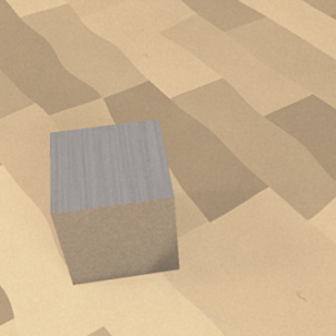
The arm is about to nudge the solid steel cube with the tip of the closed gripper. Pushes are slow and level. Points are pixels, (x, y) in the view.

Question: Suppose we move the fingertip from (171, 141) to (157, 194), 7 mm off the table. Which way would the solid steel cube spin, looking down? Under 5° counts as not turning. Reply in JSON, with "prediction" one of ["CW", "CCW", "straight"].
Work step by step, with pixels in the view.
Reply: In the view, it goes mostly down.
The center of mass is at (115, 202). Projected to the push's height, it's at (120, 225).
The push's line passes right of the center of mass.
Pushing down, right of the center of mass, turns it clockwise.
Answer: {"prediction": "CW"}
